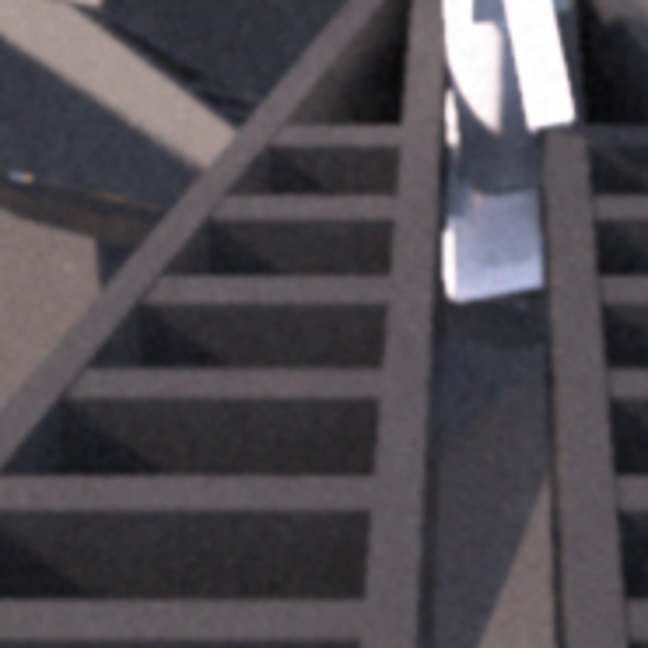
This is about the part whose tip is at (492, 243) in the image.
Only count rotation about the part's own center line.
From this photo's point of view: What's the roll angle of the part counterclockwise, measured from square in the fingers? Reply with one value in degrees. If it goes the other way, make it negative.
10
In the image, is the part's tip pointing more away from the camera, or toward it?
away
